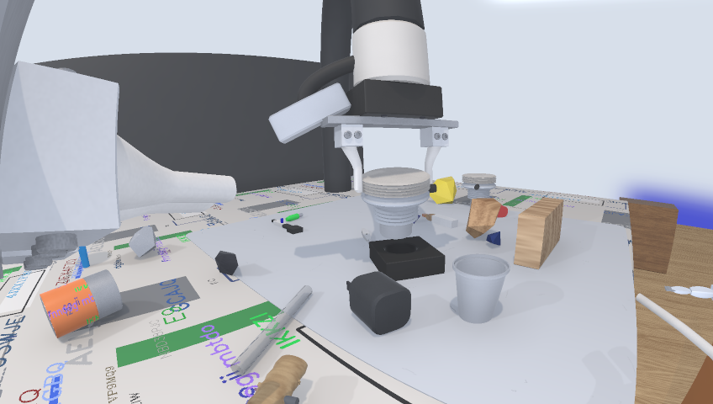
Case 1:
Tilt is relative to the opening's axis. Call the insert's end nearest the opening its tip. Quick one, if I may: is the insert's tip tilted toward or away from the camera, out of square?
Away
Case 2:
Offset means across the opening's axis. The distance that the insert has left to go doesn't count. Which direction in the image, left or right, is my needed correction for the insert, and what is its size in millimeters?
Right, 4.3 mm
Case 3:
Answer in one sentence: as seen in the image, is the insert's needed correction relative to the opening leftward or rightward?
Its needed correction is rightward.
